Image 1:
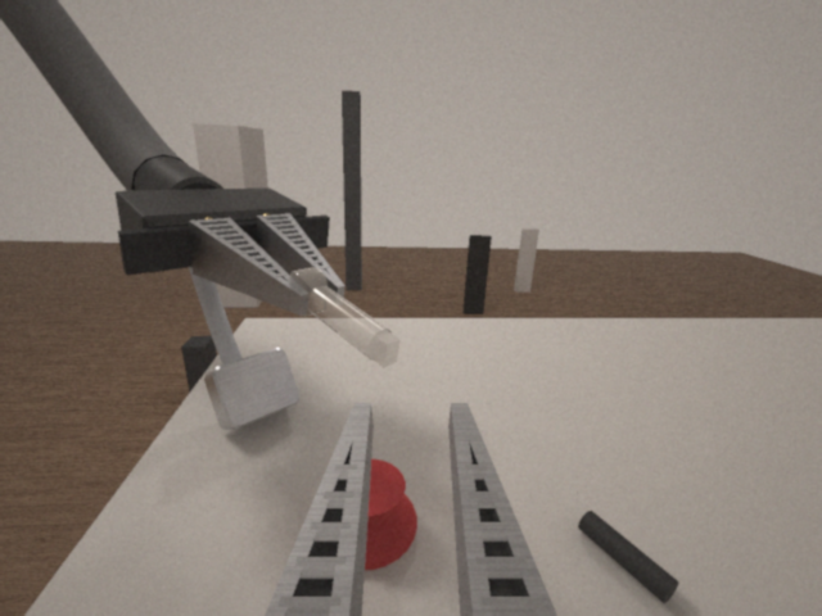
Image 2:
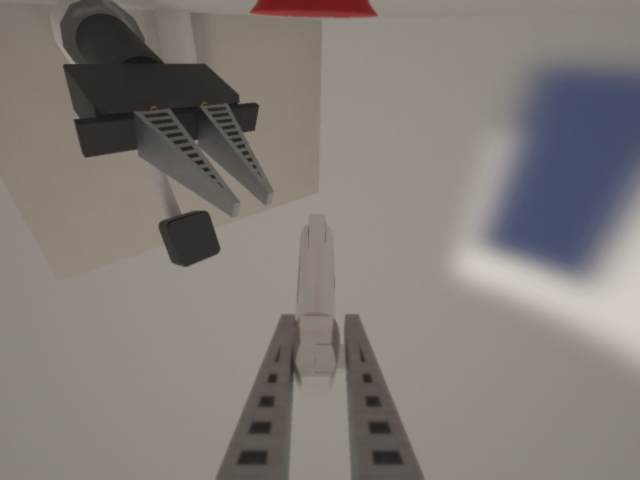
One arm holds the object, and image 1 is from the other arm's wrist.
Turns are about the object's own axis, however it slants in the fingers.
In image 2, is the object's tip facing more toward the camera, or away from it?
Away
